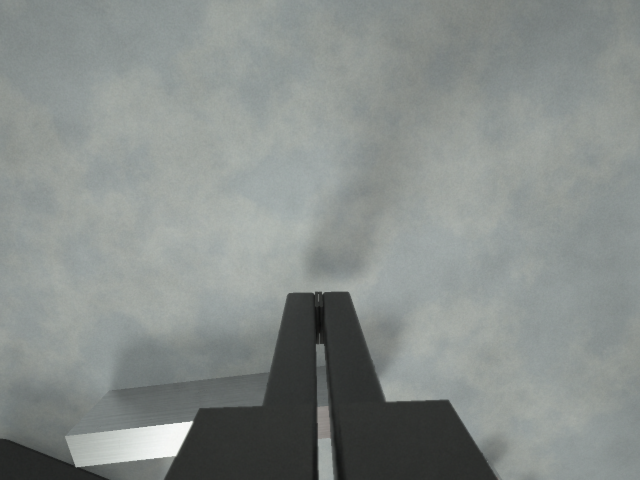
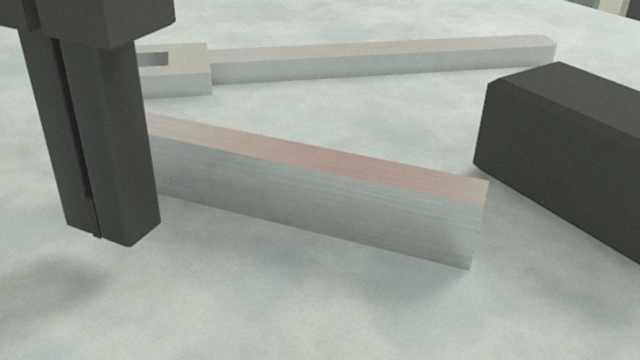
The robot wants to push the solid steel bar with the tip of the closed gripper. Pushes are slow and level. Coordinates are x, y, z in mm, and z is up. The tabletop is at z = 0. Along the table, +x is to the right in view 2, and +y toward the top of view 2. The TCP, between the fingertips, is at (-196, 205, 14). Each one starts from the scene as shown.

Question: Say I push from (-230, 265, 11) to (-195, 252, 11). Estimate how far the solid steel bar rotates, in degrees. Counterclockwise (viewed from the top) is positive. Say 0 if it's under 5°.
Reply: 0

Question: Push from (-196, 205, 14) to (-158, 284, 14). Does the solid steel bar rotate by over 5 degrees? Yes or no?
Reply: Yes

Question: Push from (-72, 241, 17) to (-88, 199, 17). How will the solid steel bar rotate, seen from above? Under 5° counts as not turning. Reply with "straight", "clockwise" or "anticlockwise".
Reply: clockwise

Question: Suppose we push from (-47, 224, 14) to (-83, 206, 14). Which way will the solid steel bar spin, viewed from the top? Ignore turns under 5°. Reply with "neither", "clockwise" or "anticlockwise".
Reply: clockwise

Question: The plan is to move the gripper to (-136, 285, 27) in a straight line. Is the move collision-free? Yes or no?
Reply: No

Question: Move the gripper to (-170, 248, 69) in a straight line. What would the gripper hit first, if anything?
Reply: Nothing
